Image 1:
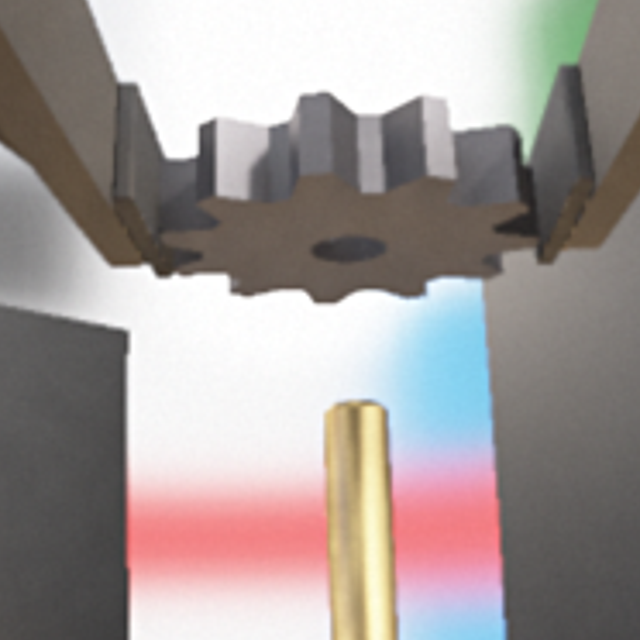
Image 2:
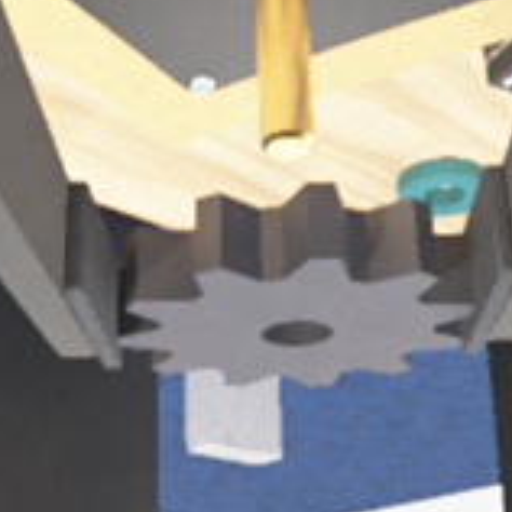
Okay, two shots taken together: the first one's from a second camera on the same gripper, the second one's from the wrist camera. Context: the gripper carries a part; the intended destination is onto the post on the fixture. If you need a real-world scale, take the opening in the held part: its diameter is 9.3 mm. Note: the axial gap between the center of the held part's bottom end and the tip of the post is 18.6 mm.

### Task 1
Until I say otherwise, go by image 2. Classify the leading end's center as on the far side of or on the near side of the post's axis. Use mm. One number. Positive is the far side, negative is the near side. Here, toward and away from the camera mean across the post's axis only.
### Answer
-1.5
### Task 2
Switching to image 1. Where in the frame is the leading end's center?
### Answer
(348, 249)
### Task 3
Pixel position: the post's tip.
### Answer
(355, 404)
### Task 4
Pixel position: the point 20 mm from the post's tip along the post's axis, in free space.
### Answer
(348, 242)
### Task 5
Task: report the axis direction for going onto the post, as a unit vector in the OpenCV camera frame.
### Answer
[0.04, 0.96, -0.27]
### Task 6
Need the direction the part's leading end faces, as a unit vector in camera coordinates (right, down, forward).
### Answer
[0.04, 0.96, -0.27]
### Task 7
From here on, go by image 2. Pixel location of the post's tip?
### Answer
(288, 149)
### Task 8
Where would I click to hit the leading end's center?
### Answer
(294, 266)
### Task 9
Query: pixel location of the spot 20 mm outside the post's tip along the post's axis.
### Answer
(294, 280)
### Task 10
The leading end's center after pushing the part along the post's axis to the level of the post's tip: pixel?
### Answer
(288, 144)
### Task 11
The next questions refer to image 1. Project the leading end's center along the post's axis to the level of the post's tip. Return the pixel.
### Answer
(355, 401)
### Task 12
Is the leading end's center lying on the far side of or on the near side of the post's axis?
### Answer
near side
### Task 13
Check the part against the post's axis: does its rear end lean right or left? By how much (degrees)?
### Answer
0 degrees
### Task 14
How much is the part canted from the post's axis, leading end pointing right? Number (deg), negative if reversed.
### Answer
0
